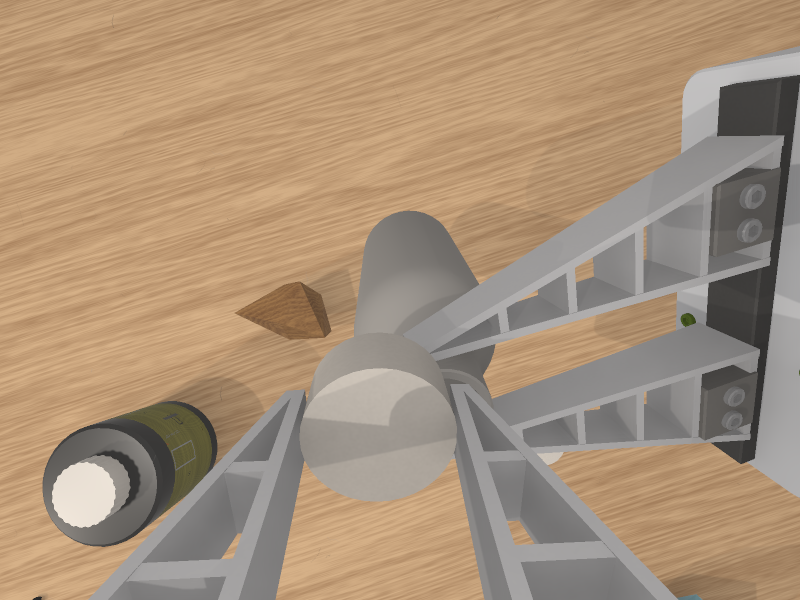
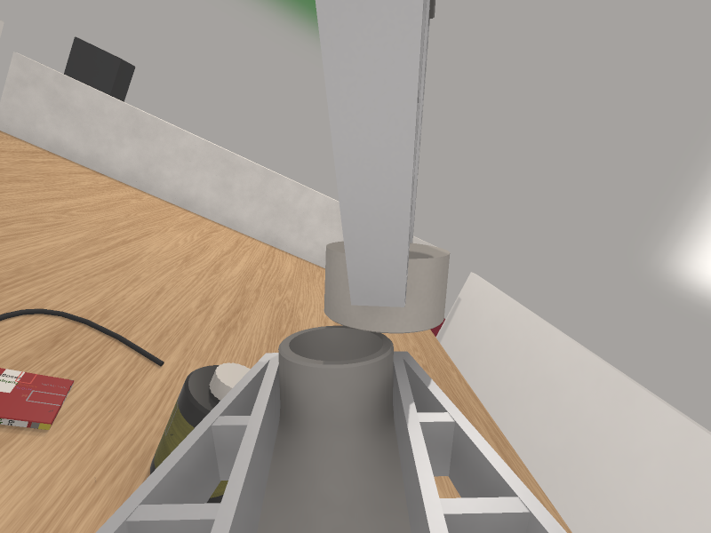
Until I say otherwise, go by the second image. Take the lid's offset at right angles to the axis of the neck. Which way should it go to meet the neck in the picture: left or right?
Left
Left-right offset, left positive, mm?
-10.6 mm
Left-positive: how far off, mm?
-10.6 mm
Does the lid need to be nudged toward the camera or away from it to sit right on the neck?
Toward it
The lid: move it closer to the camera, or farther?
Closer
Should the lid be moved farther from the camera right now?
No
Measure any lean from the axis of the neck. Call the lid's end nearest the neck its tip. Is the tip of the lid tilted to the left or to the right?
The tip is tilted to the left.
